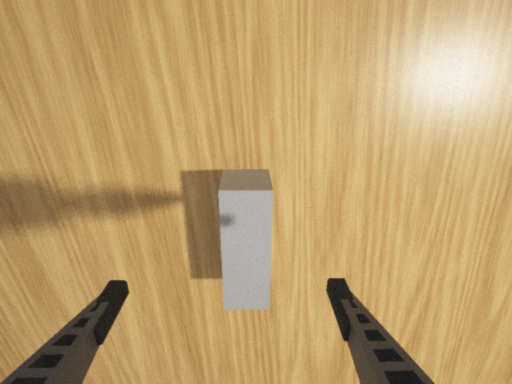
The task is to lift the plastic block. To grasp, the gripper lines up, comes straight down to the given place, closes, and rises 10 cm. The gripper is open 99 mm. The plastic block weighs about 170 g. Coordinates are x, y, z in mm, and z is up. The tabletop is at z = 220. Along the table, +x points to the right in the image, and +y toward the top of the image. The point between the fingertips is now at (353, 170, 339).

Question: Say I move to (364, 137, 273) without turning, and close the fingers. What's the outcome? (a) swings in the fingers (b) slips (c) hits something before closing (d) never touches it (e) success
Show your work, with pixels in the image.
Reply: Open fingertips: (182, 260) and (314, 259)
Their height above the table: 53 mm
Way in: clear.
Between the pads: nothing. They close 7 mm short of it.
Answer: d
